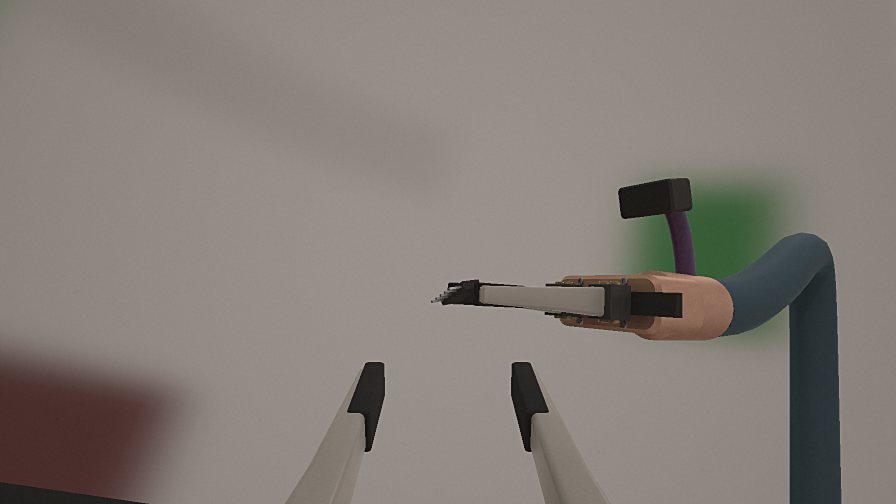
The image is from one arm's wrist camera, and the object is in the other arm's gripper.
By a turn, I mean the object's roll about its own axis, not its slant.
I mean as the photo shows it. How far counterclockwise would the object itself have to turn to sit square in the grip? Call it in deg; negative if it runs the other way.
-26
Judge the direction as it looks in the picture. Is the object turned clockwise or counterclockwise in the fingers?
Counterclockwise
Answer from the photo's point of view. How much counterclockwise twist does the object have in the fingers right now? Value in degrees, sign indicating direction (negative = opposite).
26
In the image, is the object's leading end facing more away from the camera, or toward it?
Toward
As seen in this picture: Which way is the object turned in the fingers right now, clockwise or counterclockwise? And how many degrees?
26° counterclockwise
